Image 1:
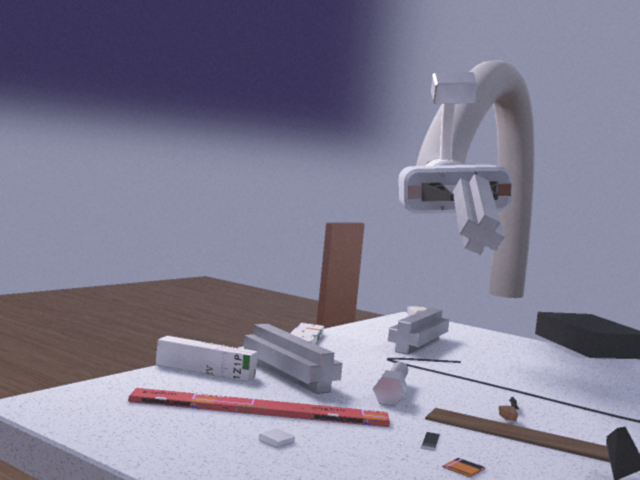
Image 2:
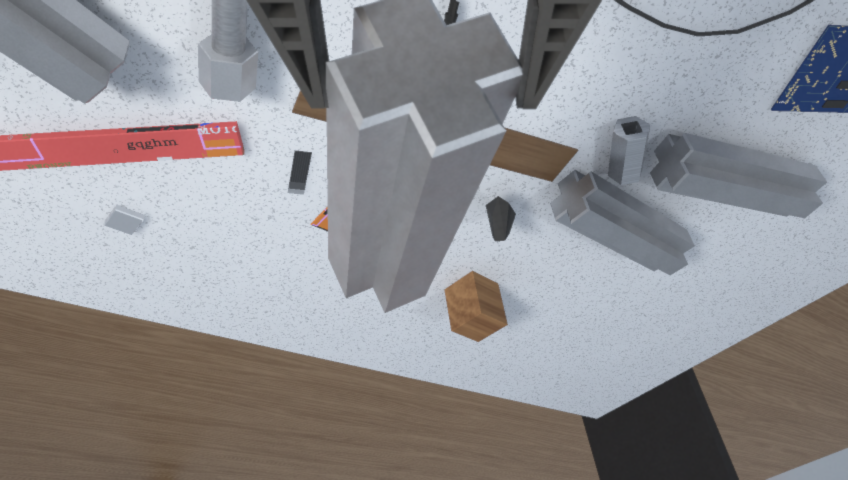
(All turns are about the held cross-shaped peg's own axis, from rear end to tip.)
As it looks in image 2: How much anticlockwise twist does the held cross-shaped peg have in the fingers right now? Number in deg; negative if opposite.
26
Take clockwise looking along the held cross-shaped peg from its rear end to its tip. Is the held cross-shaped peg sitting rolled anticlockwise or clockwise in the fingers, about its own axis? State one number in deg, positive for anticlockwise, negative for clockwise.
26
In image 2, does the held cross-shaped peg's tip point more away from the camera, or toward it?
away
